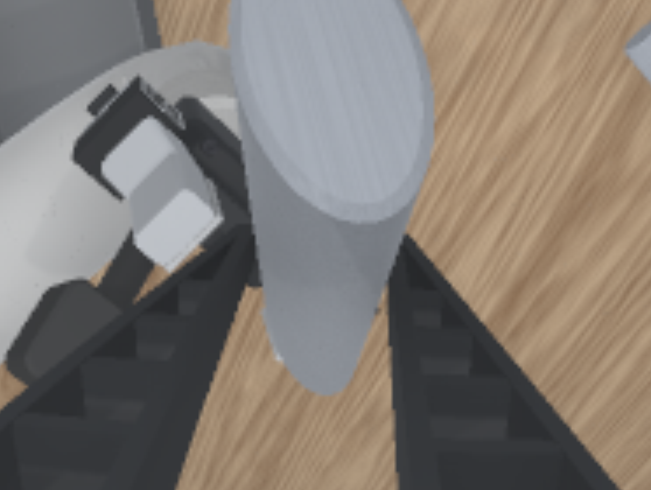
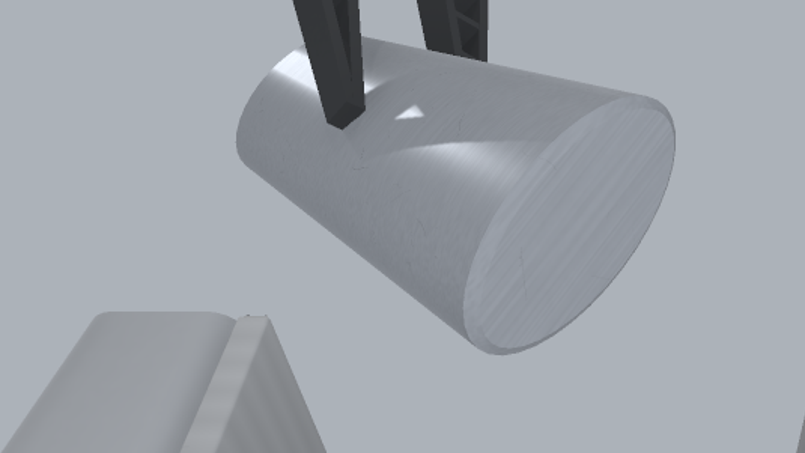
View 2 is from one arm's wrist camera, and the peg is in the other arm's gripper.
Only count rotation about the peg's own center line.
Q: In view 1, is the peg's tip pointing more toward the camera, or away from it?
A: away
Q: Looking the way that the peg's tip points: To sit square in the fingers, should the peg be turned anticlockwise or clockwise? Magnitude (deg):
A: clockwise, 17°
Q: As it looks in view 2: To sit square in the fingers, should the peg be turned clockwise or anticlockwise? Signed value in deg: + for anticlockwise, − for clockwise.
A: 17
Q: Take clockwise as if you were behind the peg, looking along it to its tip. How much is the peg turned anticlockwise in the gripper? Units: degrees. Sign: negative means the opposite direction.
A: 17
